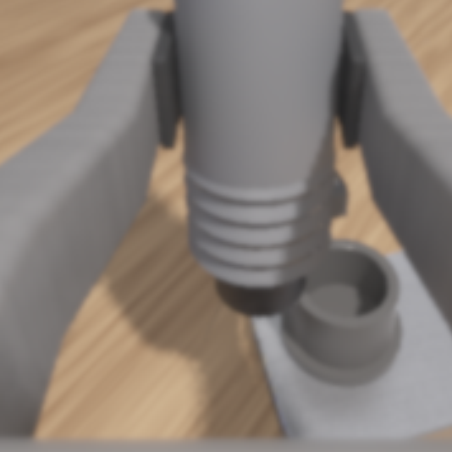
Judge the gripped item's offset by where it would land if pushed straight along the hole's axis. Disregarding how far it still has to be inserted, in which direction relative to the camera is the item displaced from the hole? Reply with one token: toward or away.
toward
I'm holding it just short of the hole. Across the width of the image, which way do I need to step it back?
To the right.
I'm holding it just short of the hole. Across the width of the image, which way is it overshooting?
To the left.
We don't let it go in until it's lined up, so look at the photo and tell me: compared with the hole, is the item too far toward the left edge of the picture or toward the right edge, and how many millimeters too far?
Toward the left edge, 16 mm
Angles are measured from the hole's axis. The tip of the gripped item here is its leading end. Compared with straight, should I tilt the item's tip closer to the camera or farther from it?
Farther from the camera.
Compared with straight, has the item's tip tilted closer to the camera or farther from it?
Closer to the camera.
